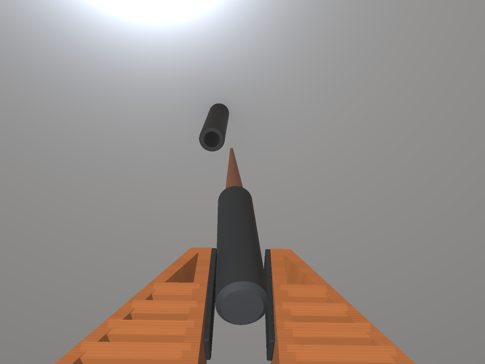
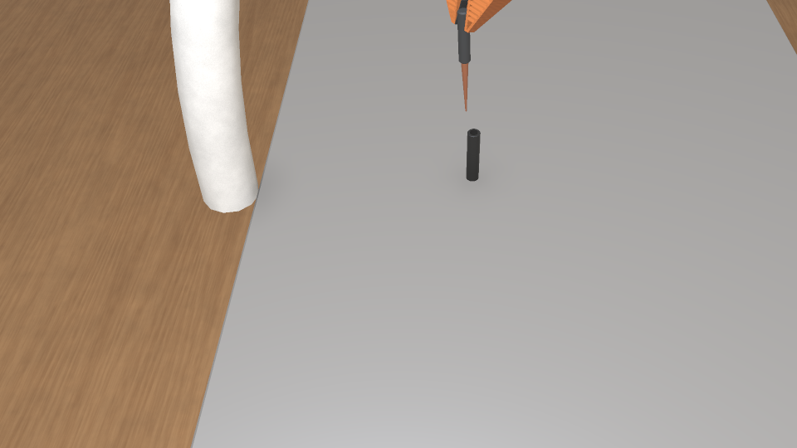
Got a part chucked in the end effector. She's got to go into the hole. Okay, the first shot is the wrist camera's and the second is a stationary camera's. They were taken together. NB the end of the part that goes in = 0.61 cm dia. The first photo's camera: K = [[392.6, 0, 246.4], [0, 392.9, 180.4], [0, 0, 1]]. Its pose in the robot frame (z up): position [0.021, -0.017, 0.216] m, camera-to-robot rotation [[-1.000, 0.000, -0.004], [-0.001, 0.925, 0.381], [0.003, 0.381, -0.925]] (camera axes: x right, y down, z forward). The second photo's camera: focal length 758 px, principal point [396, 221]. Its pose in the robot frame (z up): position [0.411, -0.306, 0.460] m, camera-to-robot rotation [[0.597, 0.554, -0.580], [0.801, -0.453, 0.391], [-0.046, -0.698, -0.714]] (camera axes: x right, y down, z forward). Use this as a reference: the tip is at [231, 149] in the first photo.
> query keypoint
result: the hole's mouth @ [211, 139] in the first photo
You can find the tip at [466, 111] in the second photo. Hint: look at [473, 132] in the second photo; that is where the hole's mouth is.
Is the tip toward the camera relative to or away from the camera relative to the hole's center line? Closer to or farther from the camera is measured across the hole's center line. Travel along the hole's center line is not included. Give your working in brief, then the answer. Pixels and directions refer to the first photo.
The first photo: tip at [231, 149], hole at [211, 139]
The second photo: tip at [466, 111], hole at [473, 132]
Let g be the gap along the axis, d the offset away from the first photo's camera, and s the offset to the right in the first photo
s ≈ 8.7 mm
In the first photo it looks 1.5 mm out along the axis: 0.29 g + 0.95 d - 0.08 s = 1.5
In the second photo it looks 17.7 mm out along the axis: 0.78 g + 0.32 d + 0.54 s = 17.7
Solving: g = 18.0 mm, d = -3.2 mm
Final answer: toward

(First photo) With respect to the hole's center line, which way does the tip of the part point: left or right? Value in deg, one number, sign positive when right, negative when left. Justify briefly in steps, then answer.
Tip at [231, 149]
50 mm back along its center line: [235, 203]
If it were straight, that would be at [225, 205]
The difference has a component of 9.1 px right
At about 3.66 px/mm, that's 9.1 / 3.66 = 2.5 mm
Its rear end leans asin(2.5 / 50) = 3° that way, so its tip points left
Final answer: -3

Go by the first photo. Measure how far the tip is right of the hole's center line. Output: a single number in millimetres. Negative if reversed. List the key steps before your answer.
Tip at [231, 149], hole at [211, 139]
Gap along the axis ≈ 18.0 mm
Pushed straight in, it lands at [232, 136]
Its miss has a component of 20.2 px right
Scale that way ≈ 2.31 px/mm
Offset = 20.2 / 2.31 = 8.7 mm
Final answer: 8.7

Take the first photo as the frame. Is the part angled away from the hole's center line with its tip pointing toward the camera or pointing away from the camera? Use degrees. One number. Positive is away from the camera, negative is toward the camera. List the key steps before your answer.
If it were straight, the part would be seen about 18° from end-on
It's seen about 17° from end-on
Its rear end leans 18 - 17 = 1° toward the camera, so its tip points away from the camera
Final answer: 1
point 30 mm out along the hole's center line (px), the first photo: [205, 162]
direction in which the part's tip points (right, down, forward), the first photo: [-0.06, -0.37, 0.93]
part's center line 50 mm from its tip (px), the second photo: [464, 59]
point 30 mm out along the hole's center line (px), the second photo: [474, 103]
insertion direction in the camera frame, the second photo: [0.05, 0.70, 0.71]
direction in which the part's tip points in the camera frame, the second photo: [0.09, 0.72, 0.69]
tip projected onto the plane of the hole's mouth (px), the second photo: [465, 127]

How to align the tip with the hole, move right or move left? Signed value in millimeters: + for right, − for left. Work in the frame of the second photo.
7.1

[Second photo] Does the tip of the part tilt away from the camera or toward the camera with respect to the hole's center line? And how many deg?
toward, 2°
